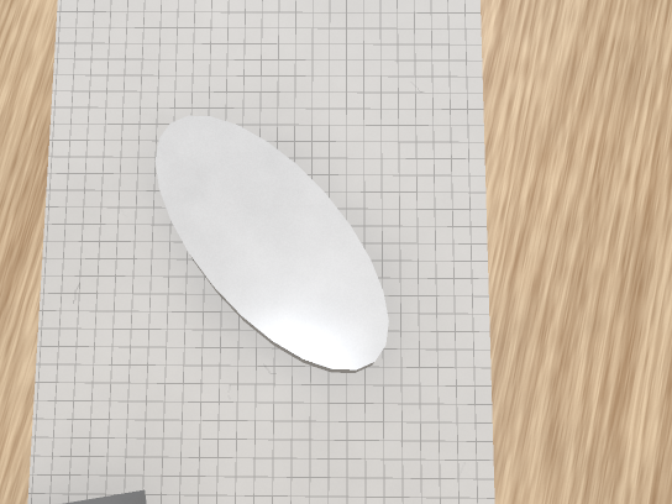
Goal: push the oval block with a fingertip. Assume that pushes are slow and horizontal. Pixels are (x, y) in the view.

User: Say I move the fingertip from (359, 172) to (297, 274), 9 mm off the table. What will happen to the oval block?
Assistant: It slides, and turns clockwise by about 30° (seen from above).
